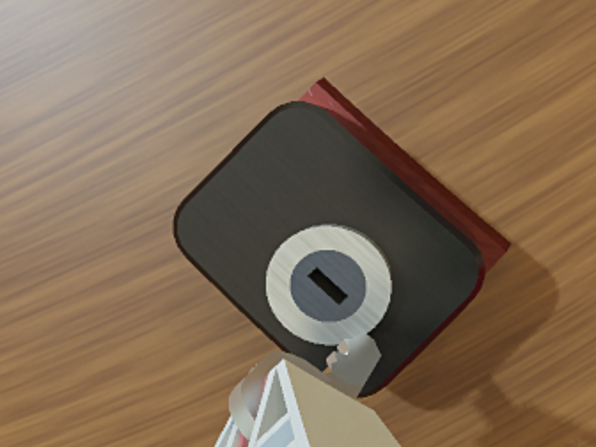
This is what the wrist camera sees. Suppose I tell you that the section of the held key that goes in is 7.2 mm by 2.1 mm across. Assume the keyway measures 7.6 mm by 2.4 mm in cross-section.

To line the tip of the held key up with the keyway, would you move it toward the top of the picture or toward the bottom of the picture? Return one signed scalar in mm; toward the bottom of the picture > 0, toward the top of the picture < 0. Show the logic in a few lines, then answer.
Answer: Tip at (365, 339), keyway at (327, 286)
Gap along the axis ≈ 0.4 mm
Pushed straight in, it lands at (365, 339)
Its miss has a component of 52.0 px toward the bottom of the picture
Scale that way ≈ 5.45 px/mm
Offset = 52.0 / 5.45 = 9.5 mm
Answer: -9.5
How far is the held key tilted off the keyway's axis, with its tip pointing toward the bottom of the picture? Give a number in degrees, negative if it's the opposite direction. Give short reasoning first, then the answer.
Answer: Tip at (365, 339)
10 mm back along its center line: (350, 362)
If it were straight, that would be at (359, 352)
The difference has a component of 10.7 px toward the bottom of the picture
At about 5.71 px/mm, that's 10.7 / 5.71 = 1.9 mm
Its back end leans asin(1.9 / 10) = 11° that way, so its tip points toward the top of the picture
Answer: -11
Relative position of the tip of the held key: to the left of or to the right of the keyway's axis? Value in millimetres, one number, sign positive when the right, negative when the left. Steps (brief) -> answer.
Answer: Tip at (365, 339), keyway at (327, 286)
Gap along the axis ≈ 0.4 mm
Pushed straight in, it lands at (365, 339)
Its miss has a component of 37.5 px to the right
Scale that way ≈ 5.85 px/mm
Offset = 37.5 / 5.85 = 6.4 mm
Answer: 6.4
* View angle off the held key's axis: 27°
